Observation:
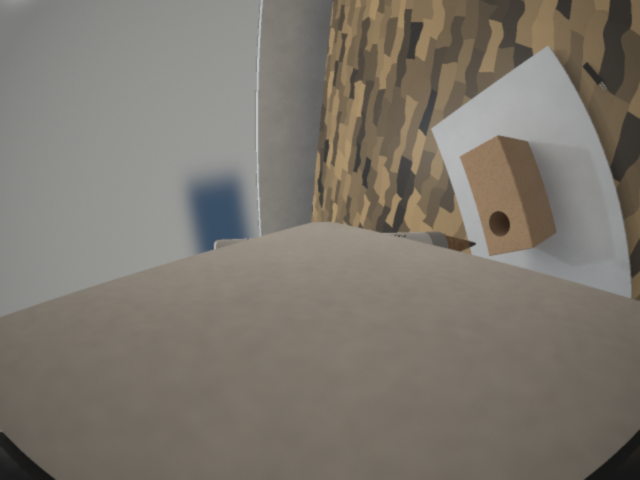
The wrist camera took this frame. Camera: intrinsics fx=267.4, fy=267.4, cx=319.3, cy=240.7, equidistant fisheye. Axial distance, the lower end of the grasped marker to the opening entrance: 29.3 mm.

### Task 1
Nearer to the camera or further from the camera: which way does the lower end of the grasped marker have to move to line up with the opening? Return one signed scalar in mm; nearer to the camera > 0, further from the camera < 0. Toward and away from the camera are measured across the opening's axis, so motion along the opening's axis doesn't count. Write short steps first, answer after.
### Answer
Leading end at [475, 243], opening at [499, 223]
Gap along the axis ≈ 29.3 mm
Pushed straight in, it lands at [497, 235]
Its miss has a component of 5.5 px further from the camera
Scale that way ≈ 1.17 px/mm
Offset = 5.5 / 1.17 = 4.7 mm
Answer: 4.7

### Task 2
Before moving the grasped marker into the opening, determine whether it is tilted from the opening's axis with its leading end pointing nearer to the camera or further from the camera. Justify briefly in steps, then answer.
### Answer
Leading end at [475, 243]
30 mm back along its center line: [441, 246]
If it were straight, that would be at [445, 255]
The difference has a component of 1.8 px further from the camera
At about 1.29 px/mm, that's 1.8 / 1.29 = 1.4 mm
Its tail end leans asin(1.4 / 30) = 3° that way, so its leading end points nearer to the camera
Answer: nearer

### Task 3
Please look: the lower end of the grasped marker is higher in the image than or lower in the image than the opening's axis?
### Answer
lower
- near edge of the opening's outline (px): [509, 219]
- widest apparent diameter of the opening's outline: 26 px
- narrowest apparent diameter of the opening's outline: 21 px
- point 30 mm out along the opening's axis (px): [476, 231]
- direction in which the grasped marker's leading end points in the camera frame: [0.96, -0.04, 0.29]
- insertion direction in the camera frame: [0.91, -0.20, 0.37]
